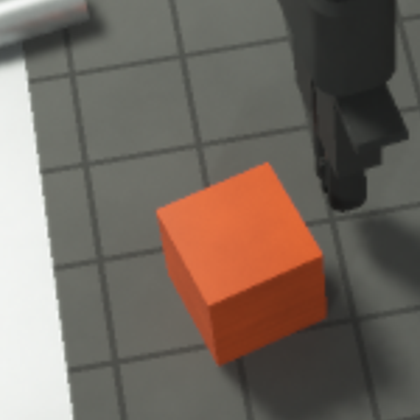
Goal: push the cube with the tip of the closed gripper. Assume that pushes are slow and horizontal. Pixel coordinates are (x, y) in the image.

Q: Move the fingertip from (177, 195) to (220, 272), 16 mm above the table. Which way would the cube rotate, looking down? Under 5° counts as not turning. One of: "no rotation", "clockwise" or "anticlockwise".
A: anticlockwise
